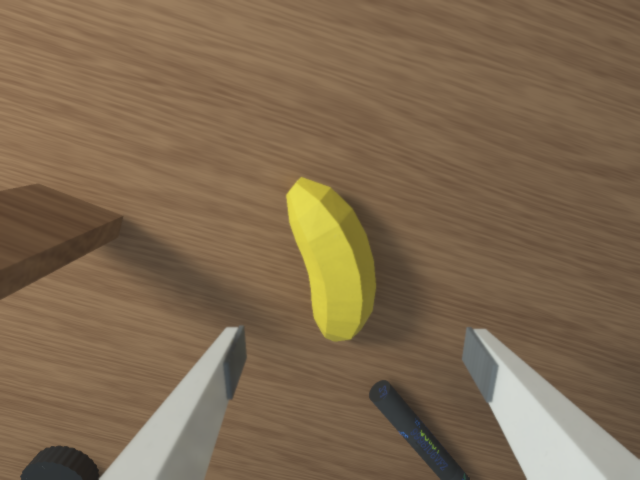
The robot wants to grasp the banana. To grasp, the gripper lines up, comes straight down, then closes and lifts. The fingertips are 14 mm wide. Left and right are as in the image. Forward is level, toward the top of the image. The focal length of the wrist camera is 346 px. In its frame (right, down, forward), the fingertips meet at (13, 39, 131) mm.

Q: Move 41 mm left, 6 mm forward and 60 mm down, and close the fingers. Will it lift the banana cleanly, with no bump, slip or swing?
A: No.
